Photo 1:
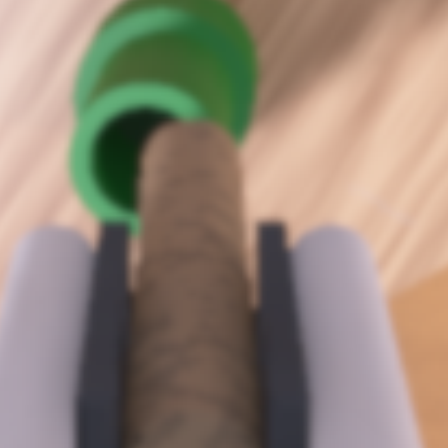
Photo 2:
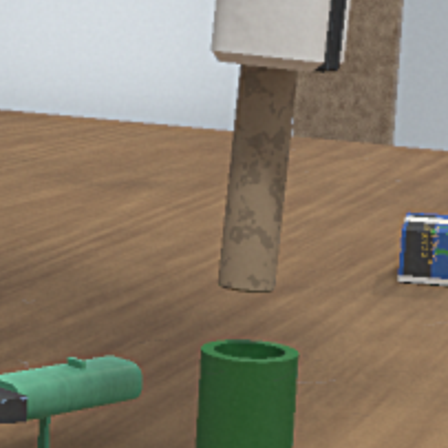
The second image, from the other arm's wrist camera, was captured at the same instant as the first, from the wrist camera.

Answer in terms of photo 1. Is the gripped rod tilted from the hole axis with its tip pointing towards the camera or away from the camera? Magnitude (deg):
Towards, 1.2 degrees

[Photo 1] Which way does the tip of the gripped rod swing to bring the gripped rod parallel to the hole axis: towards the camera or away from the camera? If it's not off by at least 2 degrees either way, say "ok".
ok

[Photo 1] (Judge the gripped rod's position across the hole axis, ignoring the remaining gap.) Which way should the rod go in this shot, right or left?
It should go left.

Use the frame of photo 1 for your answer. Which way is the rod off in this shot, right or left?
It's off to the right.

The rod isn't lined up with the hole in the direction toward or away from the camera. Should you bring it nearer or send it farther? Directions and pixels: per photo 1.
Farther

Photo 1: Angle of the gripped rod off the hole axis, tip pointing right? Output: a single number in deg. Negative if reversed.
-3.5

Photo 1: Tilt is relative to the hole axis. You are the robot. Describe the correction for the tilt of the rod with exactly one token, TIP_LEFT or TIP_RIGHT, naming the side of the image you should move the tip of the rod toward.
TIP_RIGHT
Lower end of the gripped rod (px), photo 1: [192, 165]
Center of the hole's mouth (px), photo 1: [146, 161]
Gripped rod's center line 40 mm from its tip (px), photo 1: [192, 373]
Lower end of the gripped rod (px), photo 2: [246, 288]
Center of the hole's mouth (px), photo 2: [249, 350]
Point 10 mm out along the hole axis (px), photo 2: [254, 276]
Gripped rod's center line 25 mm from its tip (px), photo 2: [265, 103]
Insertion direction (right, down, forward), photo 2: [-0.06, 0.99, 0.16]
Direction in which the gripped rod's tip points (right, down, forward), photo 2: [-0.10, 0.99, 0.11]
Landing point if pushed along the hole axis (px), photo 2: [242, 342]
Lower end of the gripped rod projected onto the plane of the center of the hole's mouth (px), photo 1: [197, 140]
